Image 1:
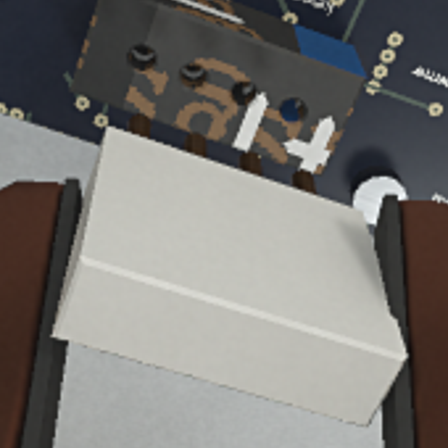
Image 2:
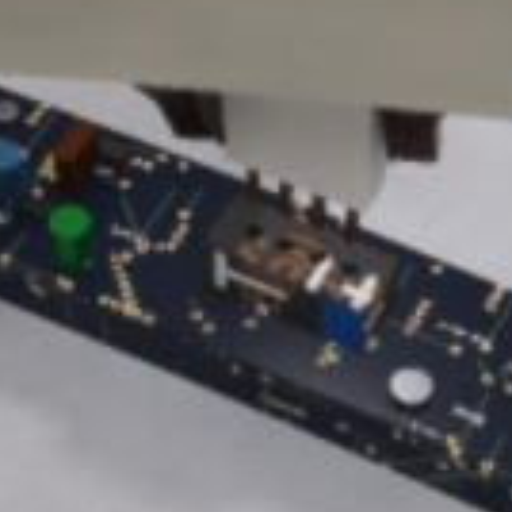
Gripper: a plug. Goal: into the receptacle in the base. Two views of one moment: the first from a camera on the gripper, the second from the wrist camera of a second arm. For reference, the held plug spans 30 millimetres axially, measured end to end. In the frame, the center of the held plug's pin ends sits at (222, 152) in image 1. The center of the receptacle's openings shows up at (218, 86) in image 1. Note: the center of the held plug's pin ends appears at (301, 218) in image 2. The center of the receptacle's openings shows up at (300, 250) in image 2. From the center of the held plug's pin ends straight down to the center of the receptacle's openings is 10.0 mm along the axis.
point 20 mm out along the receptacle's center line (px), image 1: (222, 174)
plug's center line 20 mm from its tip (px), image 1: (227, 265)
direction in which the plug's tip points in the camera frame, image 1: [-0.03, -0.47, 0.88]
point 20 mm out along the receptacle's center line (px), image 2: (303, 156)
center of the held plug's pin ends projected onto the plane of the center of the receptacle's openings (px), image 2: (300, 263)
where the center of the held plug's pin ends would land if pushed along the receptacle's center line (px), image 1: (220, 111)
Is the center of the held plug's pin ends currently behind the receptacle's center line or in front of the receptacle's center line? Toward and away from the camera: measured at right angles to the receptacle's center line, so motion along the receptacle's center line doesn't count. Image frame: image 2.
in front
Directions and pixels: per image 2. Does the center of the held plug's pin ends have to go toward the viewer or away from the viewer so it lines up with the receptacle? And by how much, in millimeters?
2.5 mm away
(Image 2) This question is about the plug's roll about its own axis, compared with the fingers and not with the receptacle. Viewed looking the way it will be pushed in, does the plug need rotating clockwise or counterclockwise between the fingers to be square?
counterclockwise
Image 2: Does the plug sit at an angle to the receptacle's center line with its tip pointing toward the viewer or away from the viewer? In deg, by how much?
0°
